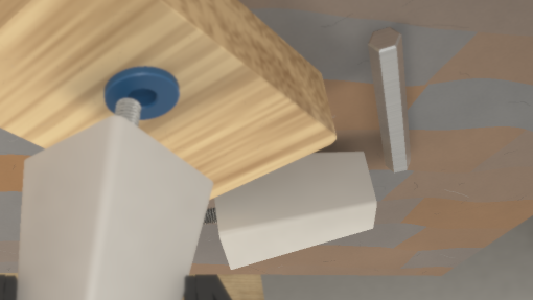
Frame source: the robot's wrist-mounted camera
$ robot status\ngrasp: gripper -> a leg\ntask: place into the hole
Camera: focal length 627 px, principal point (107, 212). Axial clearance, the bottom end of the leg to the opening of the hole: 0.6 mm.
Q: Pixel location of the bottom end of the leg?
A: (128, 105)

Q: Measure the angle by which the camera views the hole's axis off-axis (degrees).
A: 52.4 degrees

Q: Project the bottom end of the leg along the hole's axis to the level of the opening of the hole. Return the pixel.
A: (128, 103)

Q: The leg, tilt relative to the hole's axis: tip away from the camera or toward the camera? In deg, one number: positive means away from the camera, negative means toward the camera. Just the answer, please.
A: 1.1

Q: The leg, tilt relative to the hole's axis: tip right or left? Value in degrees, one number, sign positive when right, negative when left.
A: 10.0

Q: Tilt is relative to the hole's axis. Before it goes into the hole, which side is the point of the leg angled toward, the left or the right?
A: It's angled toward the right.

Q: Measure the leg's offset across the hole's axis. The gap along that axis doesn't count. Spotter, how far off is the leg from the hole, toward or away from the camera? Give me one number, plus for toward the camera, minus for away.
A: -1.3 mm
